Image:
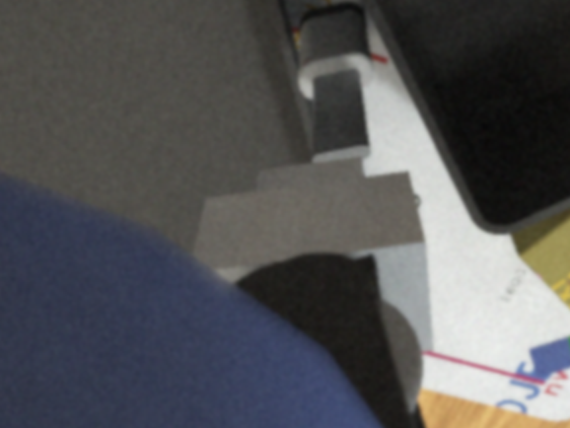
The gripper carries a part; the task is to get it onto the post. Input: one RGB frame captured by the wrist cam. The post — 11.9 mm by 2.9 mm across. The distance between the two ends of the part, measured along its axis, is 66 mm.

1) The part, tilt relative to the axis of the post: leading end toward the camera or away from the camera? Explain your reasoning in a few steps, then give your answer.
Leading end at (314, 187)
20 mm back along its center line: (314, 239)
If it were straight, that would be at (314, 245)
The difference has a component of 5.6 px toward the camera
At about 5.53 px/mm, that's 5.6 / 5.53 = 1.0 mm
Its tail end leans asin(1.0 / 20) = 3° that way, so its leading end points away from the camera
So: away
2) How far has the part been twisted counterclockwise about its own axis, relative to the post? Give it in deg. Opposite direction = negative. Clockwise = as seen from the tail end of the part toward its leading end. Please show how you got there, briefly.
Across its leading end, its midline runs from (263, 194) to (365, 180)
Matched to the post, that would run from (264, 196) to (364, 177)
So it's rolled about 4° clockwise
So: -4
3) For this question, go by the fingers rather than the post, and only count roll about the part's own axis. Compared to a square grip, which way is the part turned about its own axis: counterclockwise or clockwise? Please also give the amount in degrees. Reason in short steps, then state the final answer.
Across its leading end, its midline runs from (263, 194) to (365, 180)
Square in the fingers, that would run from (266, 204) to (362, 169)
So it's rolled about 12° clockwise
So: 12° clockwise
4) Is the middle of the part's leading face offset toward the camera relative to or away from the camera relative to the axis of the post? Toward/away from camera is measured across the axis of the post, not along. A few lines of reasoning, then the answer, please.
Leading end at (314, 187), post at (341, 156)
Gap along the axis ≈ 21.3 mm
Pushed straight on, it lands at (313, 137)
Its miss has a component of 20.3 px toward the camera
Scale that way ≈ 4.75 px/mm
Offset = 20.3 / 4.75 = 4.3 mm
So: toward
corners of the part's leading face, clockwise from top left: (258, 169), (362, 155), (368, 203), (268, 217)
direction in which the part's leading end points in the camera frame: [-0.01, -0.59, 0.81]
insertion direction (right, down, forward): [-0.01, -0.63, 0.77]
